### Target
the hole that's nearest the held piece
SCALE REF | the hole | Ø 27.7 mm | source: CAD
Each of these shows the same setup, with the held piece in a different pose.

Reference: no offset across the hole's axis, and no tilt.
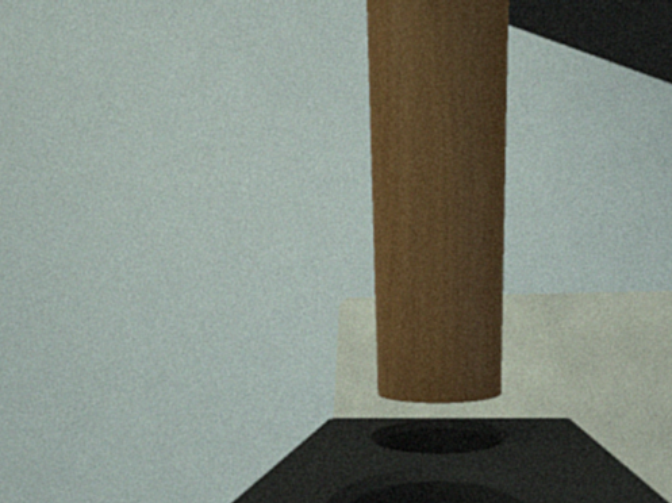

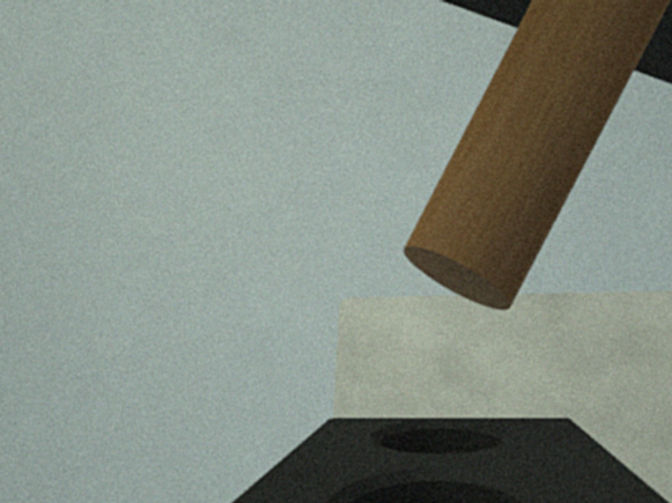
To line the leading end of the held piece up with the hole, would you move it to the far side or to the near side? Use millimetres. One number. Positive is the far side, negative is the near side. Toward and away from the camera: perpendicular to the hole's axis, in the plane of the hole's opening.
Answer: -7
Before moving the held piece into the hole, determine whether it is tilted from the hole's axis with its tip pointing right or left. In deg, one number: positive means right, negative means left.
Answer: -28
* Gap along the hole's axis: 34 mm

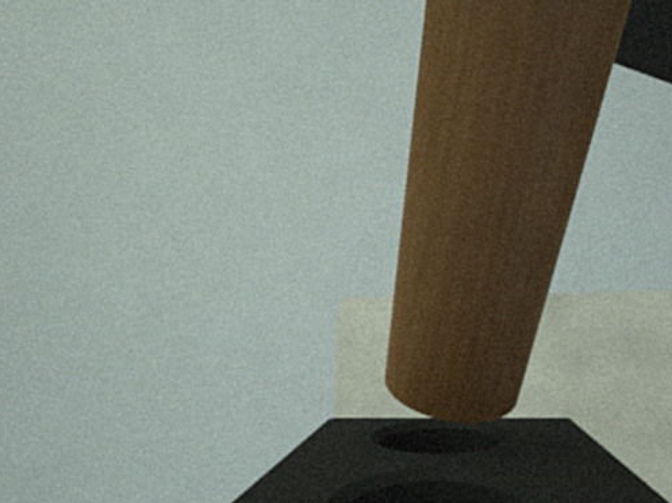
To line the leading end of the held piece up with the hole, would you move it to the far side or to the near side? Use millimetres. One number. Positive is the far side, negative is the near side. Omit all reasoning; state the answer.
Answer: +9
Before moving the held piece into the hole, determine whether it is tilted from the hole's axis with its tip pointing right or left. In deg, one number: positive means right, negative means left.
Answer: -9
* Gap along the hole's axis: 13 mm

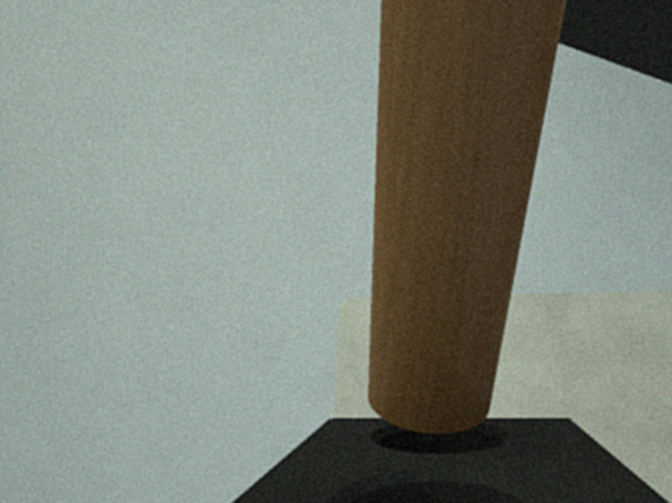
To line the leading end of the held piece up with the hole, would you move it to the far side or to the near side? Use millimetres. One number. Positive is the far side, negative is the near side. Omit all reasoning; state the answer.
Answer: 0
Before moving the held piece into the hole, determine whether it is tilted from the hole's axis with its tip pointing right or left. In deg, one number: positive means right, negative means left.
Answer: -6
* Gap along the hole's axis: 8 mm

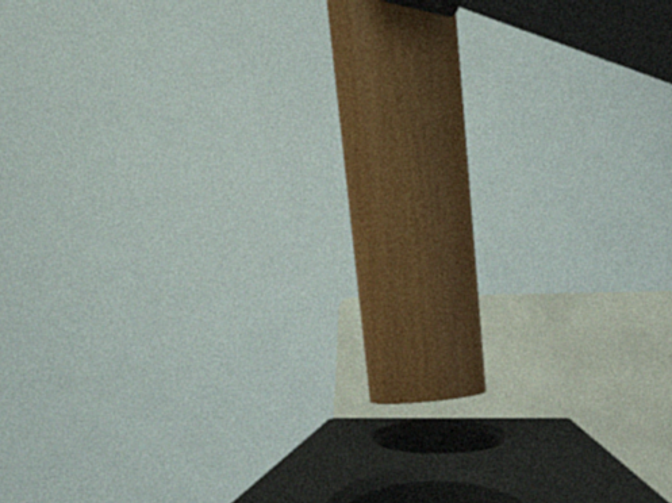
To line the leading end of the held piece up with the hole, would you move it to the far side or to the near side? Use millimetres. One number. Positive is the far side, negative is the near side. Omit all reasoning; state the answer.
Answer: -6
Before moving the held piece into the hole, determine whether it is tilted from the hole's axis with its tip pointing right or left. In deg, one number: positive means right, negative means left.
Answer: +5
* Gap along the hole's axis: 8 mm

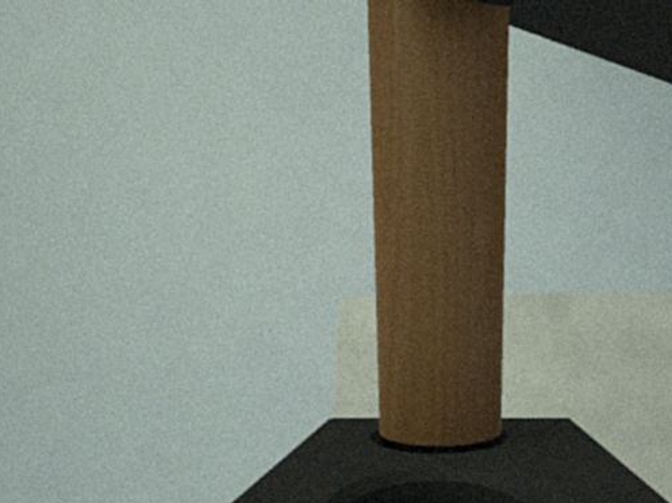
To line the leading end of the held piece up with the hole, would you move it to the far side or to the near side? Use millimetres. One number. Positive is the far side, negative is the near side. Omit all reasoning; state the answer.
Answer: 0
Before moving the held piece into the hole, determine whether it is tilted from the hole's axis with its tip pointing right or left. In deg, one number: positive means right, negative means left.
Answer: 0
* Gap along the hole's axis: 1 mm

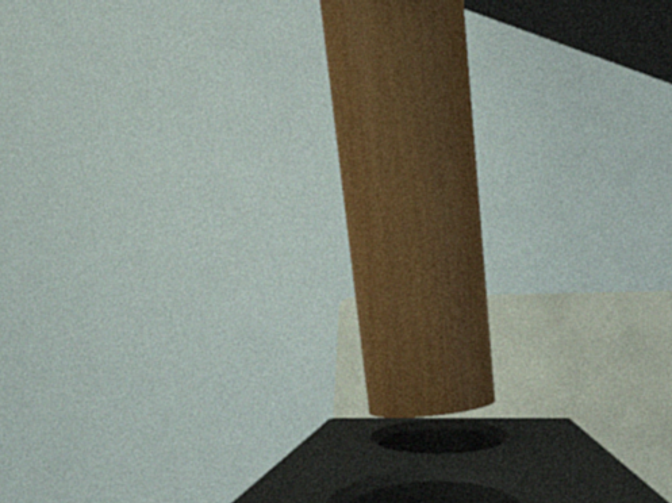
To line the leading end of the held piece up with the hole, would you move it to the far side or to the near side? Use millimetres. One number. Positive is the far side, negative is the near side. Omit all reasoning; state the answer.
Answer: +3
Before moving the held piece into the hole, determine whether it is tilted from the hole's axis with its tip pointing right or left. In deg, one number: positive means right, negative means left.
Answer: +5
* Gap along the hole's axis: 7 mm

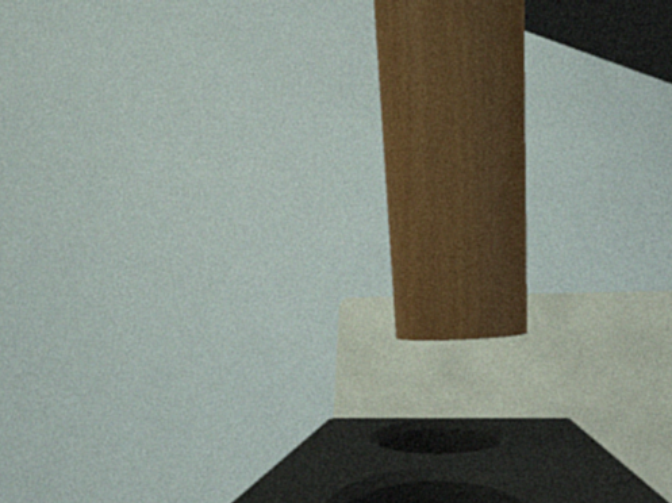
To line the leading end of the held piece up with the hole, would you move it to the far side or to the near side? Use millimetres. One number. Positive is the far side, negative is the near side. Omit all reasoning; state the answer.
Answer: +4
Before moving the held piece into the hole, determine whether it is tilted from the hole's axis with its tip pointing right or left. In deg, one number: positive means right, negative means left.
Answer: +2
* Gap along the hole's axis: 22 mm
